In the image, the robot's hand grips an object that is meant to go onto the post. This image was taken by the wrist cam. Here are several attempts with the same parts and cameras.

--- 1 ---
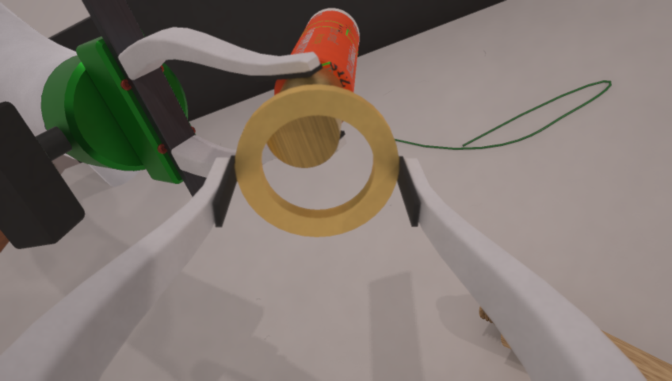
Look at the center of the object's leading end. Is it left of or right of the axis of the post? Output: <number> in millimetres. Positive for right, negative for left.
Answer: 6.6
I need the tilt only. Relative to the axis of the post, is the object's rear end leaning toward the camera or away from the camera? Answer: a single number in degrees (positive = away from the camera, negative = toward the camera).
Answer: -3.7
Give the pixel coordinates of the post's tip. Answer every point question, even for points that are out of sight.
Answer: (301, 134)
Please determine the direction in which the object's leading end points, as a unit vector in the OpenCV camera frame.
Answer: [-0.03, -0.49, 0.87]

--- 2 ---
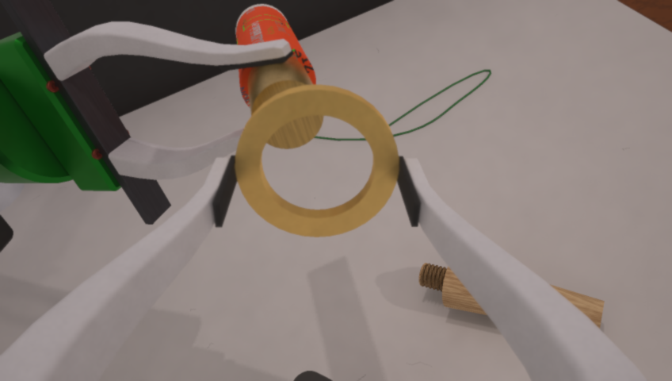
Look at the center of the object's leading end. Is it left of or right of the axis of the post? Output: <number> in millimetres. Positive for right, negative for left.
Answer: 4.0
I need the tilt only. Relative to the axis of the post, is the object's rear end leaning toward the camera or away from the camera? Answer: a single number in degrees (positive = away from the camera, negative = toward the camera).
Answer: -4.0
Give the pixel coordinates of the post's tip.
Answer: (288, 116)
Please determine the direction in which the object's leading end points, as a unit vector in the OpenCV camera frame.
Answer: [-0.03, -0.49, 0.87]

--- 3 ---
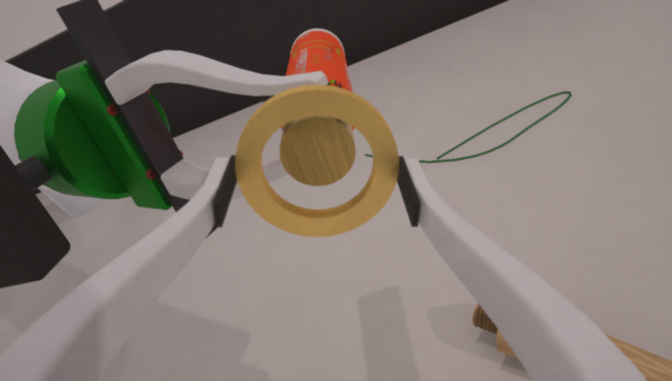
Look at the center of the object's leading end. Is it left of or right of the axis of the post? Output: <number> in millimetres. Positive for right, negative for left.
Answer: 0.0
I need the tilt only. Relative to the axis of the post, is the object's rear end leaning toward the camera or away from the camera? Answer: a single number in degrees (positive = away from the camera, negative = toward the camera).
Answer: 0.2
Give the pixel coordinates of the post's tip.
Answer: (317, 152)
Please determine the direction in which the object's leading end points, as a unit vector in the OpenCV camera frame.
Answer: [-0.03, -0.49, 0.87]

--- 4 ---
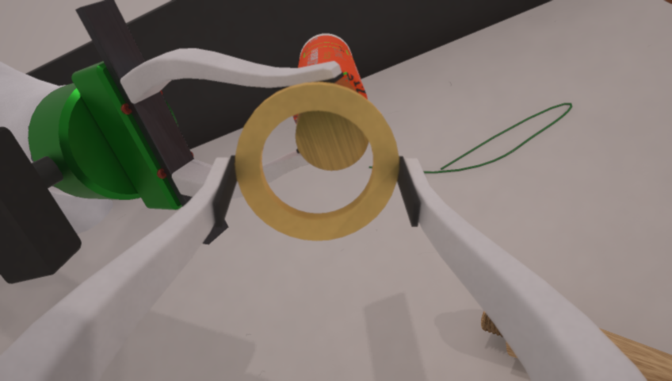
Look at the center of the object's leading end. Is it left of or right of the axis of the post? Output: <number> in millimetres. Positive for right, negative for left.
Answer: -4.7
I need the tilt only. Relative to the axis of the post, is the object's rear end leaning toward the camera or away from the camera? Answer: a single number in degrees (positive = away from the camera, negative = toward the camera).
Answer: -5.2
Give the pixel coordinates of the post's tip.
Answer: (332, 136)
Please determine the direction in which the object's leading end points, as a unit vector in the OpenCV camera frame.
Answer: [-0.03, -0.36, 0.93]

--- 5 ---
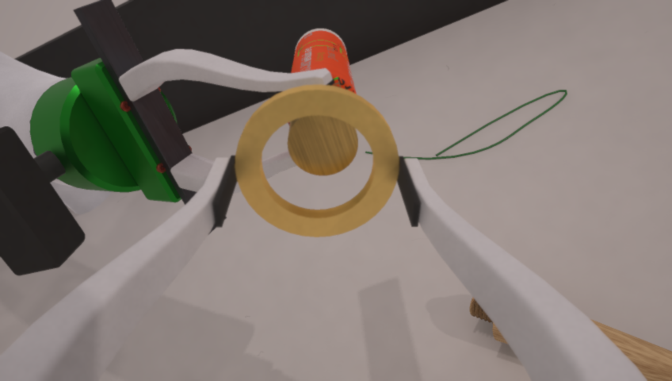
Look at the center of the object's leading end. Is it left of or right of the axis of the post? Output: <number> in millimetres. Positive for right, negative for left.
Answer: -1.7
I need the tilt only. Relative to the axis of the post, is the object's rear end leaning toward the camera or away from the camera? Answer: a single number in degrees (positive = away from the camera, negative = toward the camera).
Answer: 0.0
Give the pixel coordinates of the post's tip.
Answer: (322, 144)
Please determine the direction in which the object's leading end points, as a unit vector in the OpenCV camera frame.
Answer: [-0.03, -0.49, 0.87]

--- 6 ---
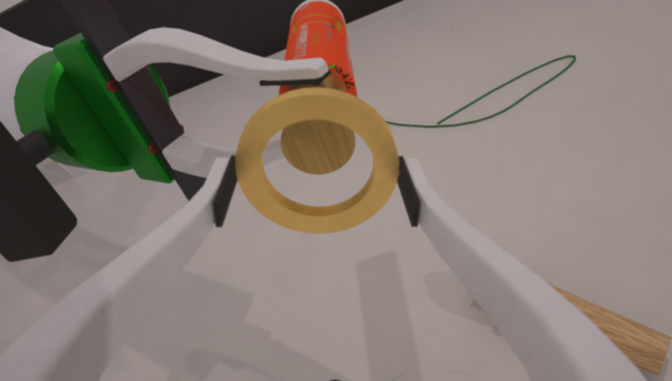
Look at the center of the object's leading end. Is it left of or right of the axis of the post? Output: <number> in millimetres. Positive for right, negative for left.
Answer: 0.0
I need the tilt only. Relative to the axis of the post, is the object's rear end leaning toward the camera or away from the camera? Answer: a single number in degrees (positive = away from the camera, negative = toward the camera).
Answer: 0.0
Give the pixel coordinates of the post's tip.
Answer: (318, 143)
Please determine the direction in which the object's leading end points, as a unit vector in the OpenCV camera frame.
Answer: [0.00, -0.58, 0.82]
